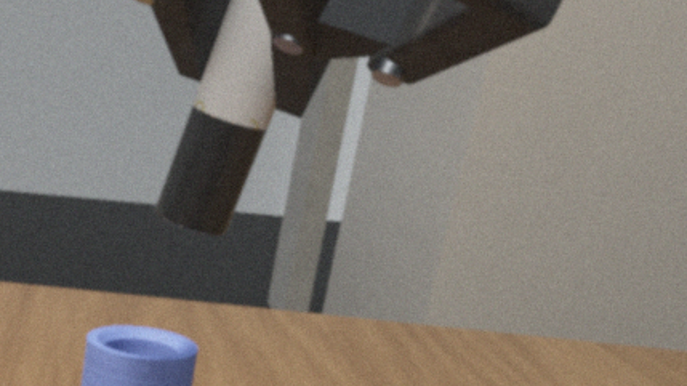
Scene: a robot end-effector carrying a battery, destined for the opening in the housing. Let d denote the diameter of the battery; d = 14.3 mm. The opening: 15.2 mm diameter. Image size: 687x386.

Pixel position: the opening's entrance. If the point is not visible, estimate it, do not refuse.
[142, 342]
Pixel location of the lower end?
[189, 221]
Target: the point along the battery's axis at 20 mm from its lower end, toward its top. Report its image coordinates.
[229, 119]
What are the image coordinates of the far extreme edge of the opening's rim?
[144, 332]
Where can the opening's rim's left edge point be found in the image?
[105, 337]
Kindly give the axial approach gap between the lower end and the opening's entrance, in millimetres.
25 mm
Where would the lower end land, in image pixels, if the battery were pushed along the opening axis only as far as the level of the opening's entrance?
[170, 346]
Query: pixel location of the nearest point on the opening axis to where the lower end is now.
[159, 217]
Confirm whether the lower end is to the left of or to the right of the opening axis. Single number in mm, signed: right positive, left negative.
+6
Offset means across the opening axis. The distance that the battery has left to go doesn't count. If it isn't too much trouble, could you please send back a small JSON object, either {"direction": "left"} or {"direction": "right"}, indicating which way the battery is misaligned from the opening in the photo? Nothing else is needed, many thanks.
{"direction": "right"}
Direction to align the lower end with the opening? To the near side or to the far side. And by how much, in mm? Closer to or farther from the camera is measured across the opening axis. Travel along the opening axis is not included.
far side, 1 mm
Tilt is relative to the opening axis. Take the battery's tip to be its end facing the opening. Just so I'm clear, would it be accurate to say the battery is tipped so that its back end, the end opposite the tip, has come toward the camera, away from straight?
Yes
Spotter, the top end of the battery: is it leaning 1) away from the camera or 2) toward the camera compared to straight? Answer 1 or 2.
2
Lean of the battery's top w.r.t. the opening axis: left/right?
right
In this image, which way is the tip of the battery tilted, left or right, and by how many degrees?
Left, 12 degrees
